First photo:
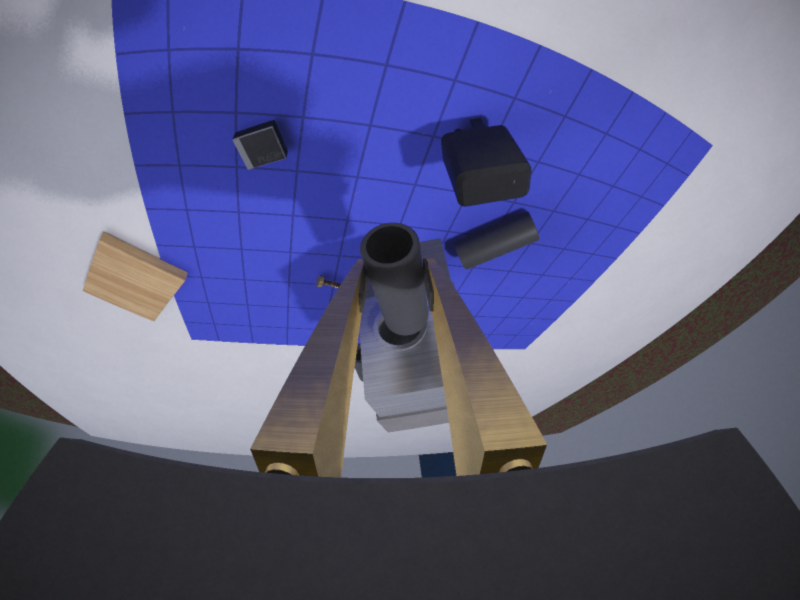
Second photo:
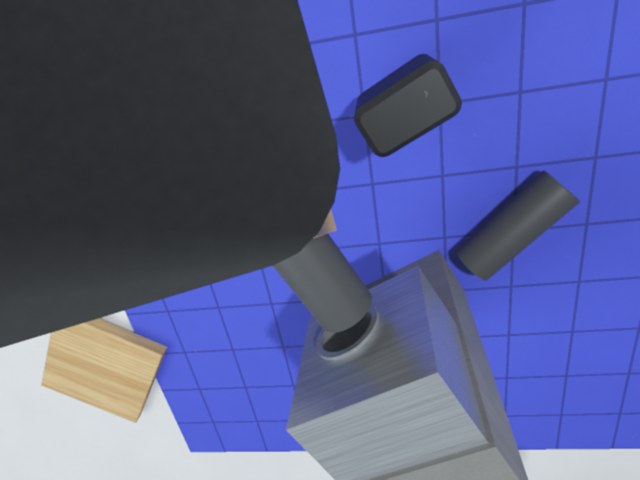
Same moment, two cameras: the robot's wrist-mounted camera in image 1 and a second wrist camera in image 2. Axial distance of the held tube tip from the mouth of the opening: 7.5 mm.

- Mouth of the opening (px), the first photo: (399,325)
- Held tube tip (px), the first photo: (406,314)
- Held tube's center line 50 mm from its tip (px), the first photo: (392,259)
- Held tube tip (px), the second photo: (345,309)
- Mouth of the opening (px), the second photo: (345,328)
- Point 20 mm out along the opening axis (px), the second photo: (317,292)
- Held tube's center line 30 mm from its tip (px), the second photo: (303,253)
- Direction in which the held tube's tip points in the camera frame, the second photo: [0.54, 0.74, 0.40]
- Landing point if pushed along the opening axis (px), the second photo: (356,322)
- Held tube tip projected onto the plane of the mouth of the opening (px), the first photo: (408,321)
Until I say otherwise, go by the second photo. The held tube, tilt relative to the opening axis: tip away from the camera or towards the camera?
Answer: Away
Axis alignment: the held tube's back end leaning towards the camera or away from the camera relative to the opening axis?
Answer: Towards
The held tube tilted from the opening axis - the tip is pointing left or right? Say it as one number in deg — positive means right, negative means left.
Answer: 0
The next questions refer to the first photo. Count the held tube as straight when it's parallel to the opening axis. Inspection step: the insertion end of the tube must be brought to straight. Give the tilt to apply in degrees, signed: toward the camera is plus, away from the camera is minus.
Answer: 4°
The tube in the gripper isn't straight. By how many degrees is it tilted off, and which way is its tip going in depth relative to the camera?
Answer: 4°, tip away from the camera
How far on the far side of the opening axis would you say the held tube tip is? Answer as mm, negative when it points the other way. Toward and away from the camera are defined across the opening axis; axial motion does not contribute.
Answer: +0.4
